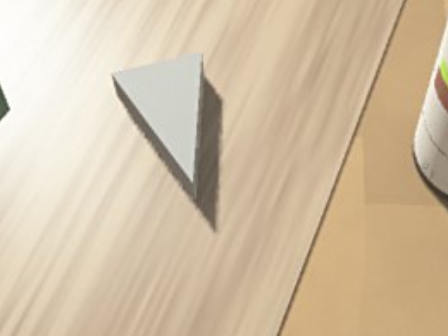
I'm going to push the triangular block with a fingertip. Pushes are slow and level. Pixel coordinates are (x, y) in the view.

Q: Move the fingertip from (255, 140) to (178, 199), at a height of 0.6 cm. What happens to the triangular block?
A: It slides, and turns clockwise by about 15° (seen from above).
